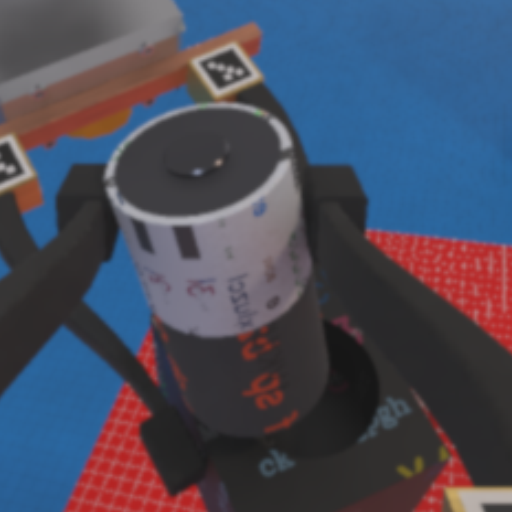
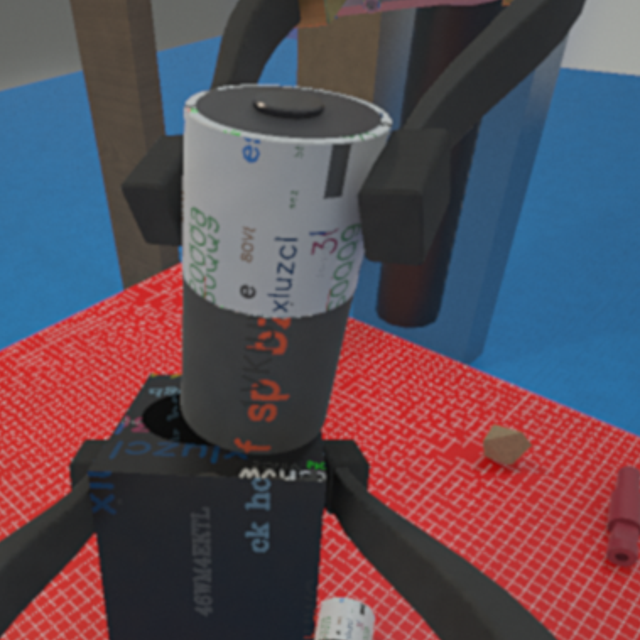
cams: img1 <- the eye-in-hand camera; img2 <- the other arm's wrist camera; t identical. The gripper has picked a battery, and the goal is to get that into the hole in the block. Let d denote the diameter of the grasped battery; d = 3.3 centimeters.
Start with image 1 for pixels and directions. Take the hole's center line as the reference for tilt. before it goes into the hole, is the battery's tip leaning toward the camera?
yes

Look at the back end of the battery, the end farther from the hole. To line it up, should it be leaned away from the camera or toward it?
Toward it

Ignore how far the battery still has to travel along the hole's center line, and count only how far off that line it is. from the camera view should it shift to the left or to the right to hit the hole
to the right

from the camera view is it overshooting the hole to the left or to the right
to the left

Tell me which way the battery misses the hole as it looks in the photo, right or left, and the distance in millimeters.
Left, 11 millimeters

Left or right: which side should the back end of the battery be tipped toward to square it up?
Right
